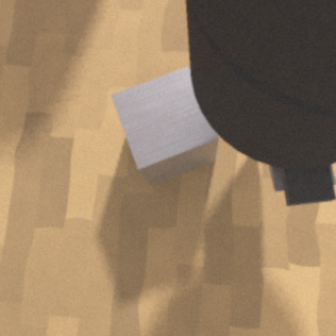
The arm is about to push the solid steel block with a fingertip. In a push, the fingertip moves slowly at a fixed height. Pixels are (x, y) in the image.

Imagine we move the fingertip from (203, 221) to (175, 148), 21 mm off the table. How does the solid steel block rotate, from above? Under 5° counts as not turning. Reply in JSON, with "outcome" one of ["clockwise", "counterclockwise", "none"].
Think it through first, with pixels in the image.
In the image, it goes mostly up.
The center of mass is at (168, 131).
The push's line passes through the center of mass.
Pushing up, through the center of mass, slides it with almost no turn.
Answer: {"outcome": "none"}
